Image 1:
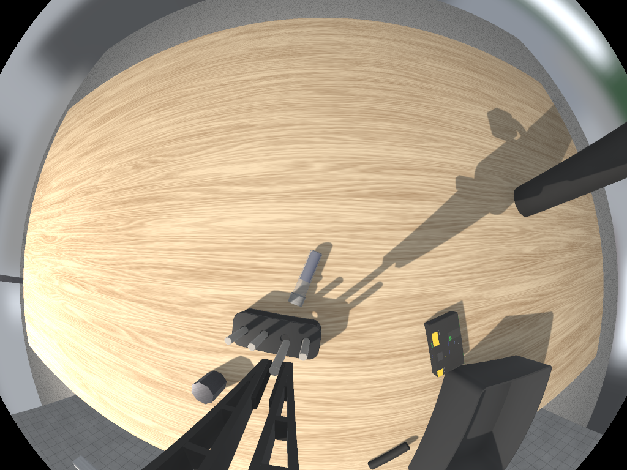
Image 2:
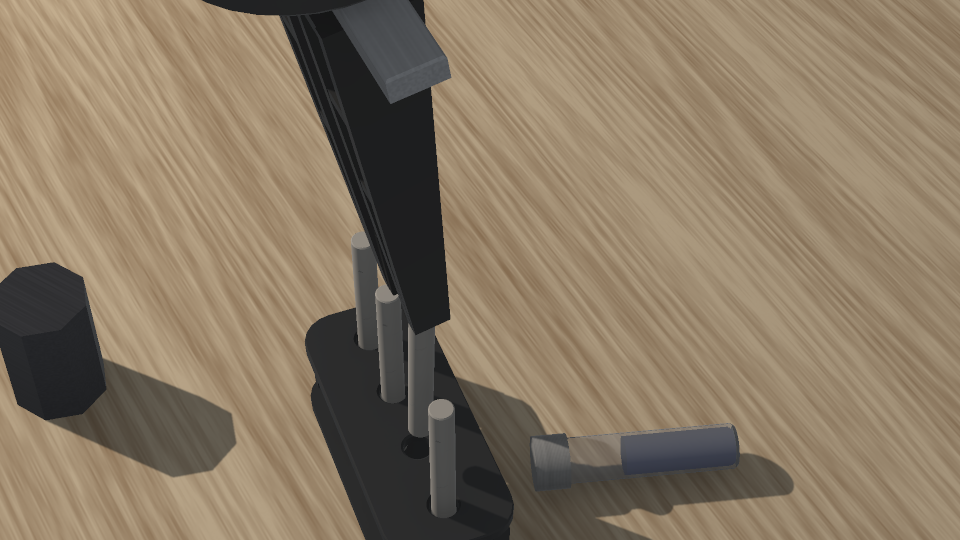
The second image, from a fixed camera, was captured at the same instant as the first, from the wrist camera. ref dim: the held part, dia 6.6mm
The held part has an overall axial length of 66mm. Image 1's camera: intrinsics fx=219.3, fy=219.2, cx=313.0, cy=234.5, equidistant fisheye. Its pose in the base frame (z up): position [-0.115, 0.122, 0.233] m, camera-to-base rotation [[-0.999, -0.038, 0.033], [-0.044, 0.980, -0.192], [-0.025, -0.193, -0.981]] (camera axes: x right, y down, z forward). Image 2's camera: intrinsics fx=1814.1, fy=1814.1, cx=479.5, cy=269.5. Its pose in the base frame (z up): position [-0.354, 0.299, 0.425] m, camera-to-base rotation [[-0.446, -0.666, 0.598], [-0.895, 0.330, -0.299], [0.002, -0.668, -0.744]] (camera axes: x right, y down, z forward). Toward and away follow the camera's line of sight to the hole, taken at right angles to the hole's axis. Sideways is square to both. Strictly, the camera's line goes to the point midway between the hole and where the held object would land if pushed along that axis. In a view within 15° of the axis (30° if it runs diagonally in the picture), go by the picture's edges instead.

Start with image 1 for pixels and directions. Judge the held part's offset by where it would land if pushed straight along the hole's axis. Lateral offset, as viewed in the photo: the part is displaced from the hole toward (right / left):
Right
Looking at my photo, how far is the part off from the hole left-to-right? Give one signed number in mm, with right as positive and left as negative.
+3.0 mm
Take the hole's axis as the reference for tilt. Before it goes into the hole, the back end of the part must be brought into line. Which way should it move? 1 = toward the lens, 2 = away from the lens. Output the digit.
2
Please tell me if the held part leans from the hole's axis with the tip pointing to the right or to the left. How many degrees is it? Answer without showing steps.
1 degree left
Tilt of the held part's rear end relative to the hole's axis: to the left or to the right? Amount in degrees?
1 degree right
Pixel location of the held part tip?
[286, 342]
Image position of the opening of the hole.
[284, 338]
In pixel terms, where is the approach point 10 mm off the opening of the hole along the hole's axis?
[283, 341]
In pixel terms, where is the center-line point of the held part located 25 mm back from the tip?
[282, 351]
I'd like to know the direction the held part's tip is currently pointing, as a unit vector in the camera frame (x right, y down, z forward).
[-0.01, 0.21, 0.98]
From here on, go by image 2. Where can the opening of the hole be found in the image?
[417, 446]
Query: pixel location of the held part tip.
[420, 428]
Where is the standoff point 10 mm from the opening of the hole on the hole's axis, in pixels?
[416, 423]
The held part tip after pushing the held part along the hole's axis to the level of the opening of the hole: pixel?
[421, 454]
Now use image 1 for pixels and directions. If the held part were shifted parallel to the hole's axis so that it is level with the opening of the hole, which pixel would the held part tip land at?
[288, 339]
